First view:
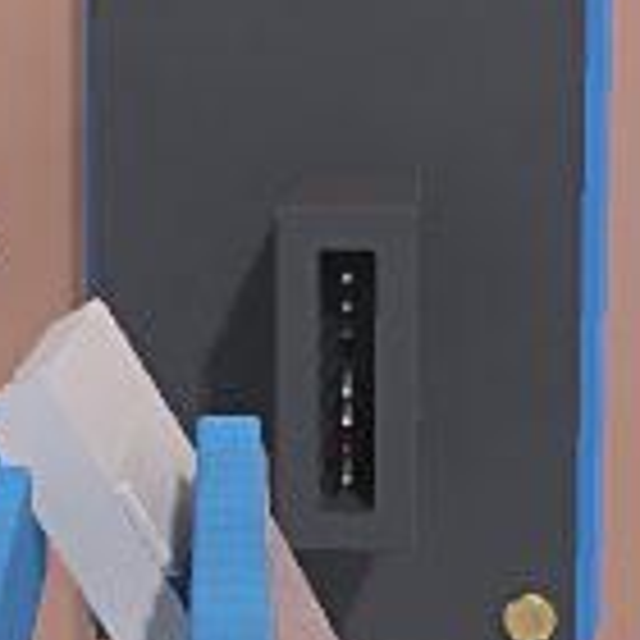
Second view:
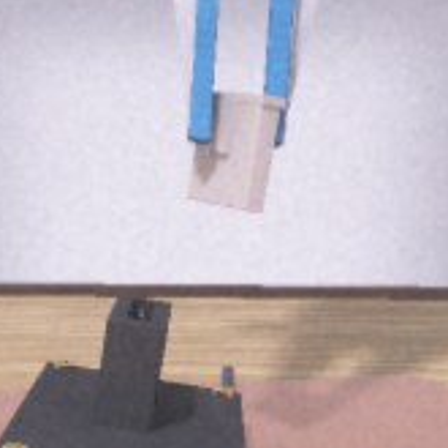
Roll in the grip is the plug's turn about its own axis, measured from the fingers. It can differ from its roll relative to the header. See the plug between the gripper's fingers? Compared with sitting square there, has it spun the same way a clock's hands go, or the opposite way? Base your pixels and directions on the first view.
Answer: It has spun the opposite way to a clock's hands, by 31°.
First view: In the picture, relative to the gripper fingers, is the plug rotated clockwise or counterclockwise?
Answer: It's rotated counterclockwise.
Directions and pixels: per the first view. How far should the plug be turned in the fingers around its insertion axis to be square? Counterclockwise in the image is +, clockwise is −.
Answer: -31°
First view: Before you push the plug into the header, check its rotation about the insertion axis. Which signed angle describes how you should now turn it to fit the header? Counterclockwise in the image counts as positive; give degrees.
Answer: -31°
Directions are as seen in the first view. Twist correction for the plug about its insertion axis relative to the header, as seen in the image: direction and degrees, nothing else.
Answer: clockwise 31°
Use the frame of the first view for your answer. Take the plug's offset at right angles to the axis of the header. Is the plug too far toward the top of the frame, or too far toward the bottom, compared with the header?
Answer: Too far toward the top
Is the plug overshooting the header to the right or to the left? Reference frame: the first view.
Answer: left
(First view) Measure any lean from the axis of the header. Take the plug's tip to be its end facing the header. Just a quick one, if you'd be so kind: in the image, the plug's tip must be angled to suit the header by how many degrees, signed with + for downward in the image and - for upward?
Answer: +3°
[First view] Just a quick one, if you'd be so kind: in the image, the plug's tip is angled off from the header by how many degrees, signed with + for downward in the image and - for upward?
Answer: -3°
